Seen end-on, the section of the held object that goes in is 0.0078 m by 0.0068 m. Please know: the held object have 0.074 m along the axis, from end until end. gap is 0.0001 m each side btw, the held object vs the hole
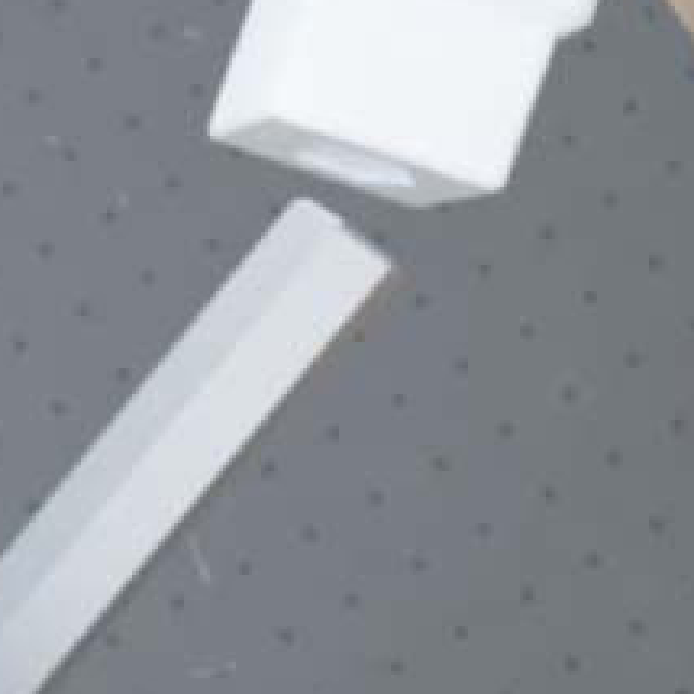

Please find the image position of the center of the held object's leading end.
(353, 233)
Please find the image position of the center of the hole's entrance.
(347, 163)
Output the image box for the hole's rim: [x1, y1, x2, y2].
[289, 143, 405, 182]
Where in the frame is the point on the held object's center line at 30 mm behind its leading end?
(28, 624)
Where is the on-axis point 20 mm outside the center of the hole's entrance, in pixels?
(245, 454)
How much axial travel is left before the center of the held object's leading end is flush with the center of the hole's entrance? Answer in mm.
6.8 mm
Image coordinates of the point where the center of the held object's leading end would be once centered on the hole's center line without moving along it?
(312, 262)
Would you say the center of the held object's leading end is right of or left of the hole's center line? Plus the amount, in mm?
right, 1.7 mm
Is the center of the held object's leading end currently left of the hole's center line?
no
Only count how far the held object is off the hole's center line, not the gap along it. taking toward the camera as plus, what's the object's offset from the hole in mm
+15.2 mm
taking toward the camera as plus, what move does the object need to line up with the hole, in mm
-15.2 mm
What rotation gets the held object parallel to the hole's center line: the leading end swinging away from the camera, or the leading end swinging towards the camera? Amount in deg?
away, 6 degrees
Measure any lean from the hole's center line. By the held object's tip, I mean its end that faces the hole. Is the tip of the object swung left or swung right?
It's swung right.
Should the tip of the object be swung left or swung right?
It should be swung left.
